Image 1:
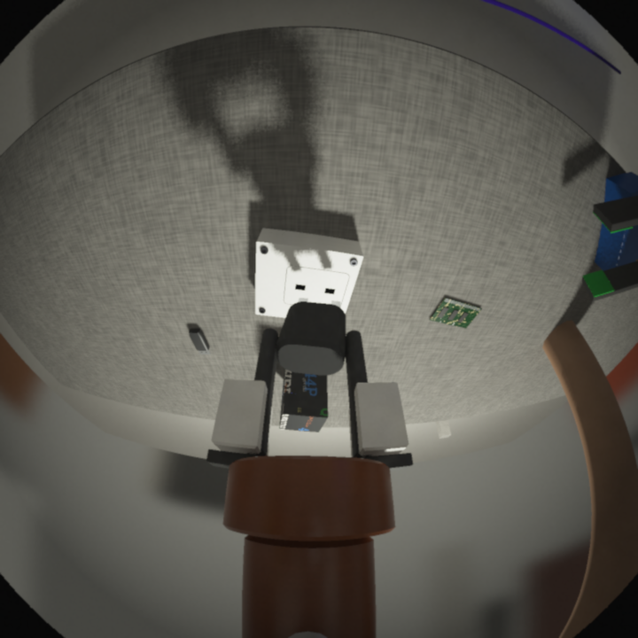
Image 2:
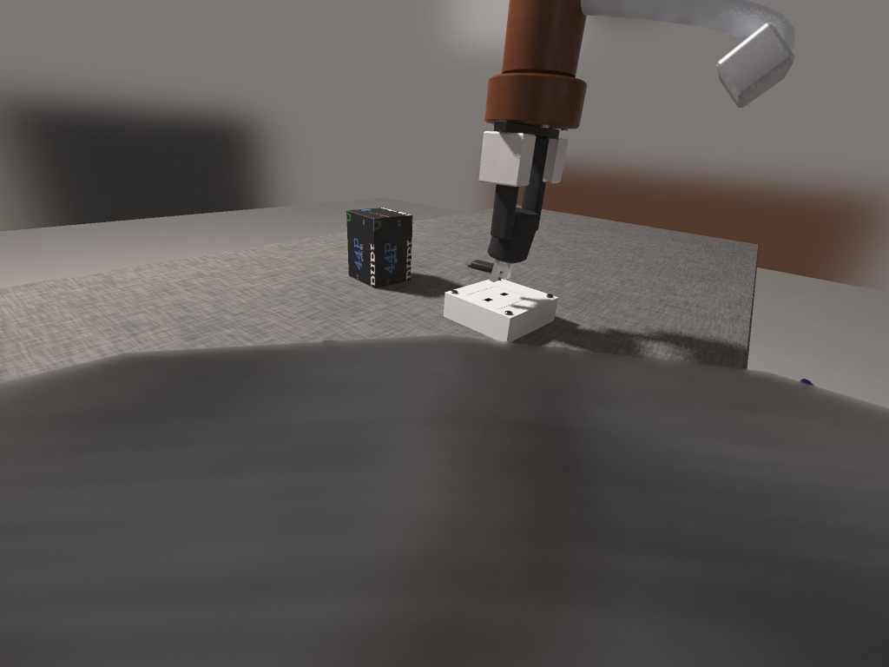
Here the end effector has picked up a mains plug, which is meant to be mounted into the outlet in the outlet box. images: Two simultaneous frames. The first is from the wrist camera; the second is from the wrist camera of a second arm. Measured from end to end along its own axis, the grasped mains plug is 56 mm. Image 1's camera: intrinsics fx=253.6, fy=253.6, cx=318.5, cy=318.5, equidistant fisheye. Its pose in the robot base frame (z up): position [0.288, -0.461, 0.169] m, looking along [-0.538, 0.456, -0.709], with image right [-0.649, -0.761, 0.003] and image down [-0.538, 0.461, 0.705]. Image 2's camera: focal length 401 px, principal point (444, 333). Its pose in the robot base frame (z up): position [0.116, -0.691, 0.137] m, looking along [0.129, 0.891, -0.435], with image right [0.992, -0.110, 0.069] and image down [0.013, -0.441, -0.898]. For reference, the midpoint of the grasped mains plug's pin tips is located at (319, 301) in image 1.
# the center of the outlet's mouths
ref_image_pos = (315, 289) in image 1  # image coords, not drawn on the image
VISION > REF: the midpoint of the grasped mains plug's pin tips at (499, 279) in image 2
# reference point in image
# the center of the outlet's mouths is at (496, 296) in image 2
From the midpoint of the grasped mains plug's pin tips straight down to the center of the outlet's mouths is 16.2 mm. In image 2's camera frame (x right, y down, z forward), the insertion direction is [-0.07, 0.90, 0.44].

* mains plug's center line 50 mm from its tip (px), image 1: (310, 352)
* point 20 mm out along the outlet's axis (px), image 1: (314, 307)
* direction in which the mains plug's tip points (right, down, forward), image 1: [0.10, -0.60, 0.79]
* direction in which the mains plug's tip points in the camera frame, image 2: [-0.24, 0.88, 0.41]
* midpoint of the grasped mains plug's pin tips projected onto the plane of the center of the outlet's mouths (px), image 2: (496, 298)
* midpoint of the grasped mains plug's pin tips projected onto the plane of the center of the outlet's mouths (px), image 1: (319, 286)
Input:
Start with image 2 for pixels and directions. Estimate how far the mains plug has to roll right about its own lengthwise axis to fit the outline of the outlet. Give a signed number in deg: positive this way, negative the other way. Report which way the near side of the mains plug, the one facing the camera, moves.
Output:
-8
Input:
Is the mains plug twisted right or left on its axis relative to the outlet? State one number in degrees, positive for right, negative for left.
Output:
8
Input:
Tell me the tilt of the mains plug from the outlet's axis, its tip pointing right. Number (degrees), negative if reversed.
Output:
-10
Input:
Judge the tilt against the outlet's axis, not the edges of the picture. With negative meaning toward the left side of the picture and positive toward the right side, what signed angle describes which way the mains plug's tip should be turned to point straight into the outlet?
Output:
+10°
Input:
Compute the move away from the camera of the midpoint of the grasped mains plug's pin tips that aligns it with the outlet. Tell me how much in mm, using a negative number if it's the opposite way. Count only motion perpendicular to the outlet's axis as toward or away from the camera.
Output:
4
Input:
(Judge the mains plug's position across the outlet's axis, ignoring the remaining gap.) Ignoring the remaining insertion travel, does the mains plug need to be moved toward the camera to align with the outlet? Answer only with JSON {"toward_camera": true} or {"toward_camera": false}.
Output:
{"toward_camera": false}
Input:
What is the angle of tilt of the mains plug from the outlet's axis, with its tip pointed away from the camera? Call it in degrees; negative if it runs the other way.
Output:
-2
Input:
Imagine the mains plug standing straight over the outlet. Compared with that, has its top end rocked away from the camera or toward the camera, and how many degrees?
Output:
Away from the camera, 2 degrees.
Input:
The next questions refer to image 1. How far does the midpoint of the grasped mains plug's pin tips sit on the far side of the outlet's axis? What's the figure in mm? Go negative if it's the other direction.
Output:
-2
